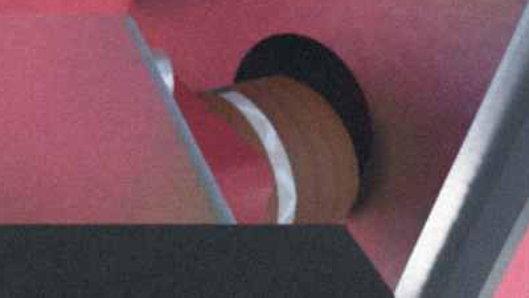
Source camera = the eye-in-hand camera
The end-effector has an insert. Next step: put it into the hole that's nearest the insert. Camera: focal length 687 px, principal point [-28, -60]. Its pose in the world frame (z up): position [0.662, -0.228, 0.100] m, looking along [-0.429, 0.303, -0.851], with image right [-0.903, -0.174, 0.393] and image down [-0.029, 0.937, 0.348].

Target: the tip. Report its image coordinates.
[298, 148]
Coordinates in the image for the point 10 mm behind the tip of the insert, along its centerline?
[241, 163]
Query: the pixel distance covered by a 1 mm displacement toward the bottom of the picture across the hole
7.2
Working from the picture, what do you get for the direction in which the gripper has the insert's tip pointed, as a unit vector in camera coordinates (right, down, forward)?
[0.94, -0.11, 0.32]
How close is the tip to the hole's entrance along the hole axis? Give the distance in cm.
0.15 cm
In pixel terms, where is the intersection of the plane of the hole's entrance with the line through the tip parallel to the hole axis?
[305, 147]
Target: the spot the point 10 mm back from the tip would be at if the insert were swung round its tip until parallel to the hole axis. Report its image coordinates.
[247, 155]
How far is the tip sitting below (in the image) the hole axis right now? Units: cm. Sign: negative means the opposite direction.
0.46
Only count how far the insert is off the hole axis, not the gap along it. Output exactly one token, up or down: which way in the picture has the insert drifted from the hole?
down
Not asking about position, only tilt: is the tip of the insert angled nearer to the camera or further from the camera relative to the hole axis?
nearer
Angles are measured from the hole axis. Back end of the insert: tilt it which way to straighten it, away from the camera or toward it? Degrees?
Toward the camera, 8.9°
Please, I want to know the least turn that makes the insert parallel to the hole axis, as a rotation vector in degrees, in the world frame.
[0, -3, -10]
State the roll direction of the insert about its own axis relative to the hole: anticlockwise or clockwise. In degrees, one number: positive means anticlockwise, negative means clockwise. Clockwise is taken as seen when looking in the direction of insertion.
-1.9
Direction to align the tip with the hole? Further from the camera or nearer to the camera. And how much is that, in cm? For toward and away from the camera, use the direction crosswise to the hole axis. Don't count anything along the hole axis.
further, 0.06 cm
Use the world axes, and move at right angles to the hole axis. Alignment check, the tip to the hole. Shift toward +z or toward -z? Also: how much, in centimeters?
-z, 0.34 cm
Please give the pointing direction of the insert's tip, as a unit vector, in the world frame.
[-0.98, -0.17, 0.06]
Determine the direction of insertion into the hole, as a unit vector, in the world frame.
[-1.00, 0.00, 0.00]
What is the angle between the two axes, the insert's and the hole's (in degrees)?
10.4°
